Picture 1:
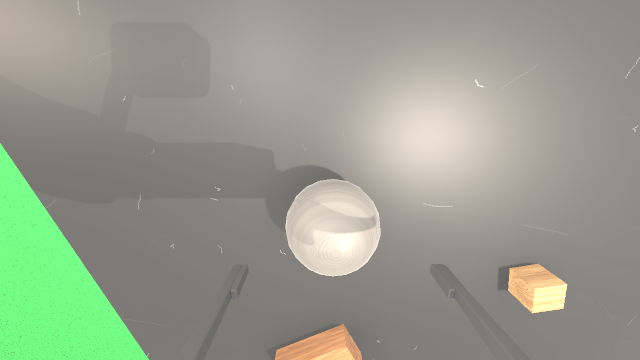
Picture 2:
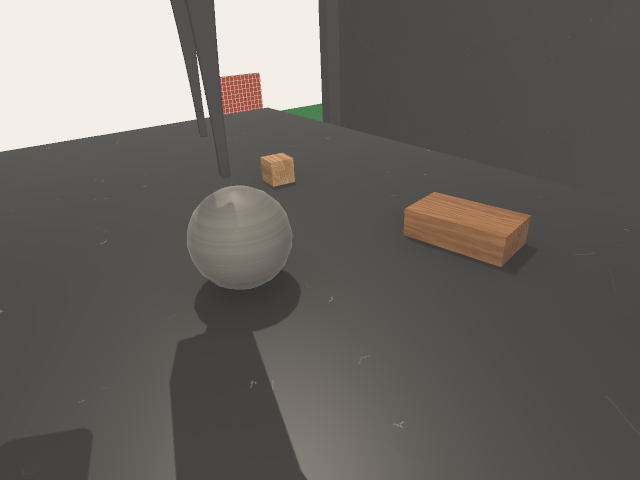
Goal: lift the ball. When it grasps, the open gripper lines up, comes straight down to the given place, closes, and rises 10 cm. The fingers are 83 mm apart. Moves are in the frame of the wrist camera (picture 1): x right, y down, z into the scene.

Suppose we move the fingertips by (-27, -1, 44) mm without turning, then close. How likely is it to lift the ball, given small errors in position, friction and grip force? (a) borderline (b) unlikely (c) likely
b

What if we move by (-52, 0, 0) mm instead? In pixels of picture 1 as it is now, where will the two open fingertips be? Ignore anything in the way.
(135, 267) and (317, 267)

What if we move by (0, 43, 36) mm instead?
(266, 315) and (402, 314)

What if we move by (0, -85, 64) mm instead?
(275, 119) and (388, 119)
